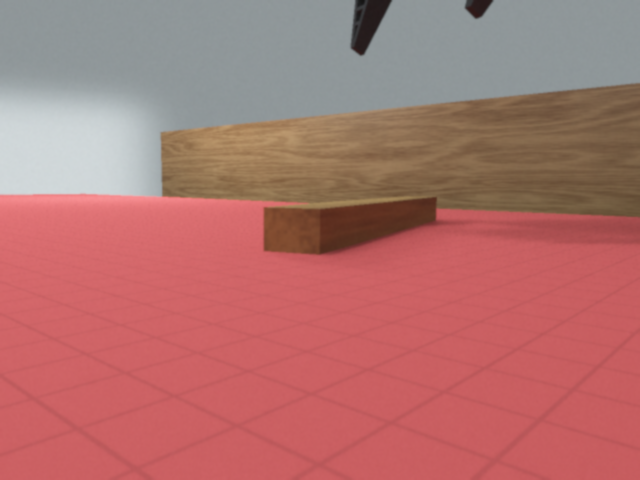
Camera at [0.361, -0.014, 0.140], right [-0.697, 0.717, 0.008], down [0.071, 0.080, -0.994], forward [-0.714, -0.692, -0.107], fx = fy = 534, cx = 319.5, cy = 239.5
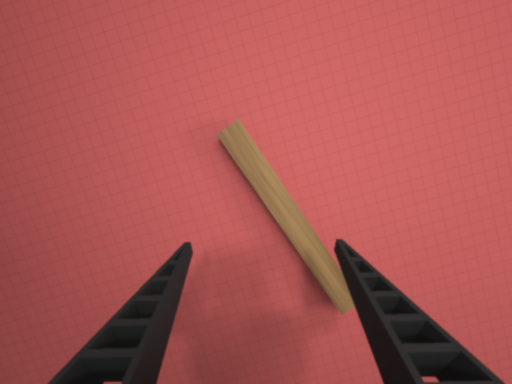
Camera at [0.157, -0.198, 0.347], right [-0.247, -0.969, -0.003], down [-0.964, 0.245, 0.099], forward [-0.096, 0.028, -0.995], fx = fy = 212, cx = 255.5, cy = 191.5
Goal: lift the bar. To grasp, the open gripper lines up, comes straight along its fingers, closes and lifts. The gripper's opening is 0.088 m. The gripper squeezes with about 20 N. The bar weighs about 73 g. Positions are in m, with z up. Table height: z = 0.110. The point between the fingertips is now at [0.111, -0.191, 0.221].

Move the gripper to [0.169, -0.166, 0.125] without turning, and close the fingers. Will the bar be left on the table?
Yes

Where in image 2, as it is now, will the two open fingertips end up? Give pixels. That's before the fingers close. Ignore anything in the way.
[181, 168] and [265, 166]

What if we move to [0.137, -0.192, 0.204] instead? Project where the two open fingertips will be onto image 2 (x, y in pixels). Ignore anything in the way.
[191, 203] and [320, 200]

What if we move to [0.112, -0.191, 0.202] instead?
[200, 237] and [324, 234]

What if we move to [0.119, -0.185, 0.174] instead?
[199, 220] and [305, 217]

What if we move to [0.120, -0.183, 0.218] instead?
[177, 235] and [318, 232]
